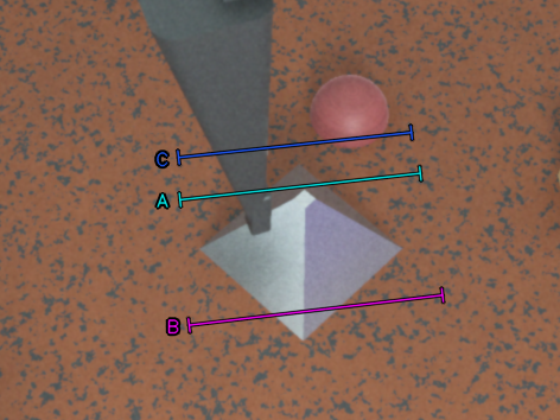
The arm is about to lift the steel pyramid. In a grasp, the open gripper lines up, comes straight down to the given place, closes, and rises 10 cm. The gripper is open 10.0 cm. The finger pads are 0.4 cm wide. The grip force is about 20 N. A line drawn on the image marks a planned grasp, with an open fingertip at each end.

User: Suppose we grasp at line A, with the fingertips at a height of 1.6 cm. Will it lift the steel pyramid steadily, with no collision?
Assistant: No
